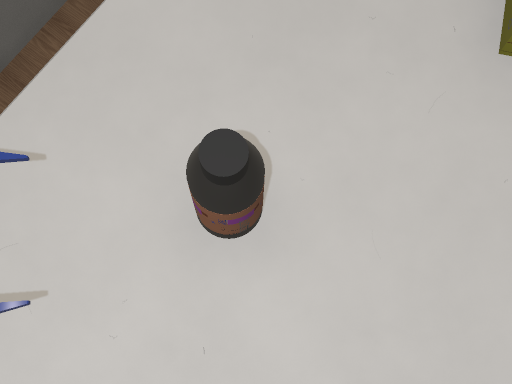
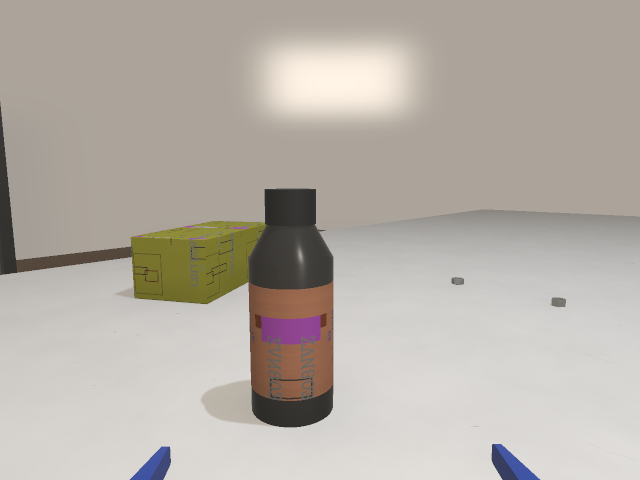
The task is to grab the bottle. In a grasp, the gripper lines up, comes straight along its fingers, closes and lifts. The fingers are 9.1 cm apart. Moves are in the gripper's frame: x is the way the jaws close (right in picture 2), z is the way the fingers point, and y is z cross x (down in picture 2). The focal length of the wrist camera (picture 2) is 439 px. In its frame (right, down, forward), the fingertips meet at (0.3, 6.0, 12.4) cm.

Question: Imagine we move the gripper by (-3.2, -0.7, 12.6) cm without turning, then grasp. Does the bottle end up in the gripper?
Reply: Yes.

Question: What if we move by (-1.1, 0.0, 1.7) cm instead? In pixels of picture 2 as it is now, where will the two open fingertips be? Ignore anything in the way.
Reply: (151, 422) and (435, 420)

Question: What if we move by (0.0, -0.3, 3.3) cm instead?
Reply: (200, 388) and (455, 386)

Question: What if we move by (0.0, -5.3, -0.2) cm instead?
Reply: (157, 272) and (505, 270)

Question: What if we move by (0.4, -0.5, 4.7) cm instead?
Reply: (219, 367) and (455, 366)
